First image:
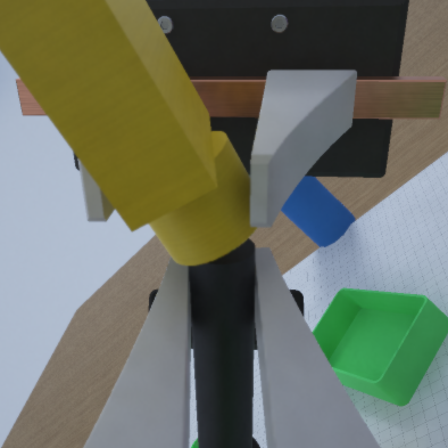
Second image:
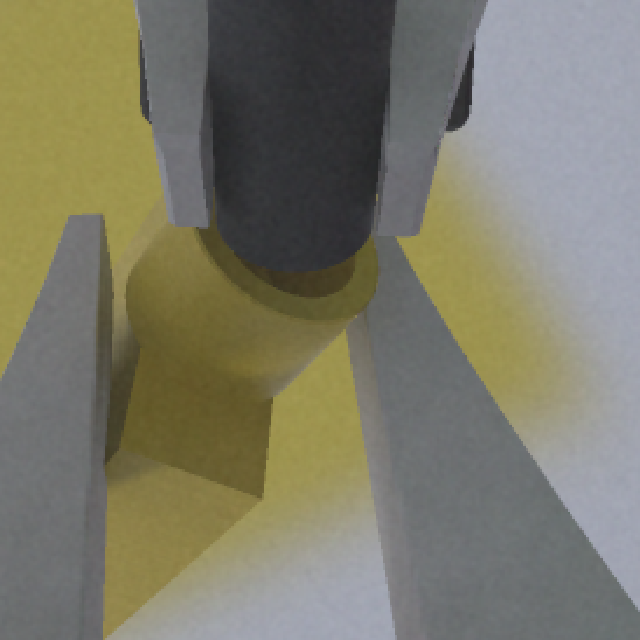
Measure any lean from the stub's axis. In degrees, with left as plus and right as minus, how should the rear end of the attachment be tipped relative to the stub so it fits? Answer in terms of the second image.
-27.5°
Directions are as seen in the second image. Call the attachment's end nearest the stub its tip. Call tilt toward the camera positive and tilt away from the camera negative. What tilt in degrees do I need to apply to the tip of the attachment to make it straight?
-3.6°
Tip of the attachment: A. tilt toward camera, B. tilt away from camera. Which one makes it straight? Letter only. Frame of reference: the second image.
B
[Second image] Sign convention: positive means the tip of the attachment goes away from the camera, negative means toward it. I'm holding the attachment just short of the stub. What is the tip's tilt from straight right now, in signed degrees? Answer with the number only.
-3.6
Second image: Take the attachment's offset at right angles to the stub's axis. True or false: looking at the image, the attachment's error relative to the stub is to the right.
False
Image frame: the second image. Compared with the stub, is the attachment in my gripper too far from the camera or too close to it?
It's too far from the camera.
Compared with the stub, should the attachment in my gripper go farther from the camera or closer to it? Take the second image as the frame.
It should go closer to the camera.
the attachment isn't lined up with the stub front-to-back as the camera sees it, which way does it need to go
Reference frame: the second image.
forward, toward the camera
